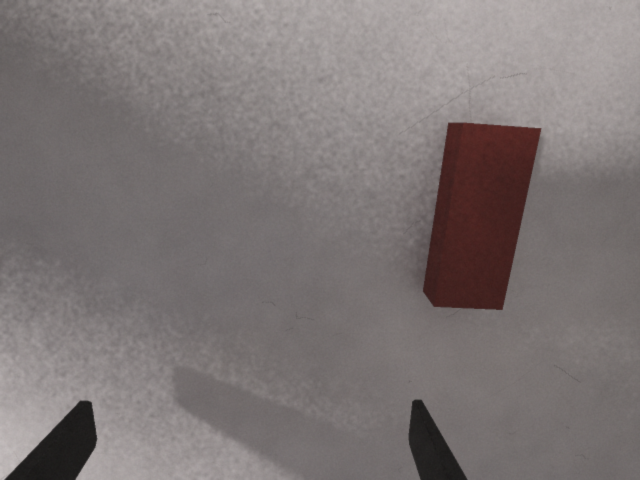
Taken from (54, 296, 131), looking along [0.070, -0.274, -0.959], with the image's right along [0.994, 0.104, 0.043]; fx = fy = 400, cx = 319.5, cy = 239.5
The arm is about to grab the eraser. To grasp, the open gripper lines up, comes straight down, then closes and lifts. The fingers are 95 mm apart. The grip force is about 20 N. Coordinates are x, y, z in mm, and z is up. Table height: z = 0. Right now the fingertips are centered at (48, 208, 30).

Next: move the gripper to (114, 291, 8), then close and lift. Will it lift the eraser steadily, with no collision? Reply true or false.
true

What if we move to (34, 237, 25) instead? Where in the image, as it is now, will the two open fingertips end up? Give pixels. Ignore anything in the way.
(49, 324) and (377, 326)
